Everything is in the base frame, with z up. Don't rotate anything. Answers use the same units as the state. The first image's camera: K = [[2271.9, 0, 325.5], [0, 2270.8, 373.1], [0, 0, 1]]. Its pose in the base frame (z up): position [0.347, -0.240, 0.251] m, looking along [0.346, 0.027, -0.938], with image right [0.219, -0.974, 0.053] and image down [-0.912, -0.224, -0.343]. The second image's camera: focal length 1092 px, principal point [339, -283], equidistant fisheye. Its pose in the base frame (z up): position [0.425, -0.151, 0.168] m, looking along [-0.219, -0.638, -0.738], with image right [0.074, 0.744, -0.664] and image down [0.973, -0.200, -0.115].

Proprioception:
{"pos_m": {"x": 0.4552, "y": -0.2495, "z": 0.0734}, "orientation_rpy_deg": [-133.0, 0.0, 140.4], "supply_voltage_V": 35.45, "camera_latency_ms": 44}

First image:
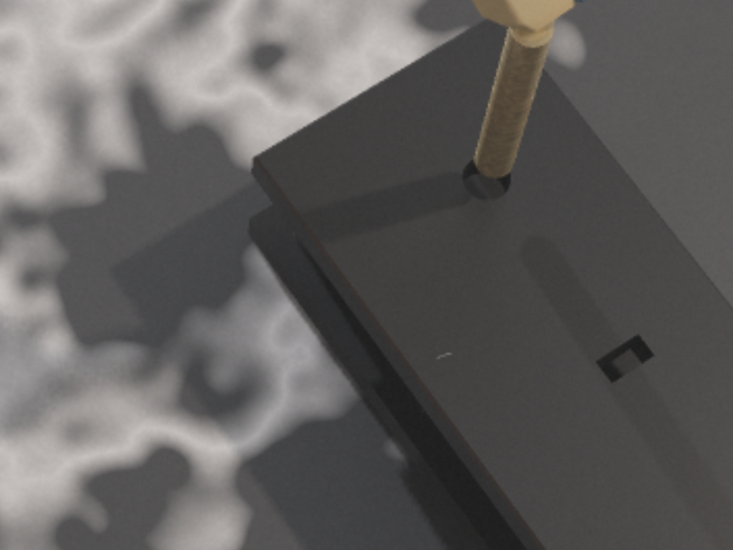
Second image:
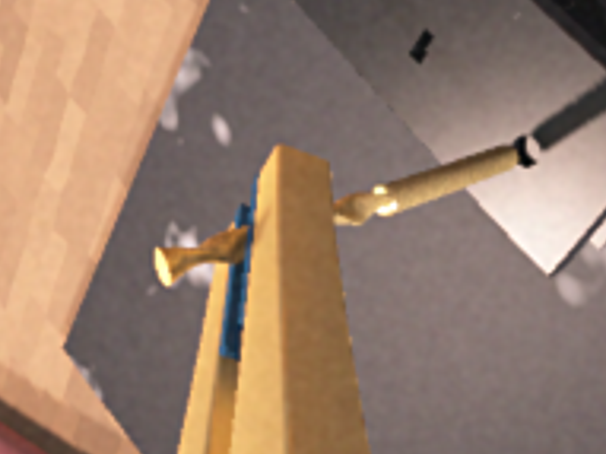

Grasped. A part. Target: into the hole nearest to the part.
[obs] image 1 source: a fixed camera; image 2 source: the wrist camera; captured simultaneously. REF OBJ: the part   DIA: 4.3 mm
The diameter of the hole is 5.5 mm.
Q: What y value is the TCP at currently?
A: -0.2495 m
